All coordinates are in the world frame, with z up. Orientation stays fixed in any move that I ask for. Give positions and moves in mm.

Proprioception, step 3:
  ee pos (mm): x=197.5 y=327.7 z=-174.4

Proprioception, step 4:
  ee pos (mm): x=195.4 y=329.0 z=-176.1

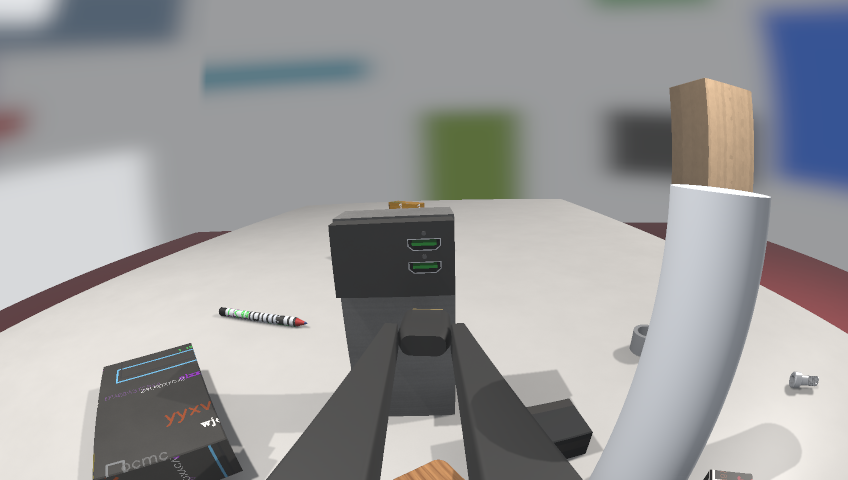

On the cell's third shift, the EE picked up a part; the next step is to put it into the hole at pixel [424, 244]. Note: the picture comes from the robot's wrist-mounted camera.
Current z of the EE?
-176.1

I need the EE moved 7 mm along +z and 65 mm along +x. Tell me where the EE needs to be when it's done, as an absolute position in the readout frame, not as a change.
x=260.4 y=329.0 z=-169.1
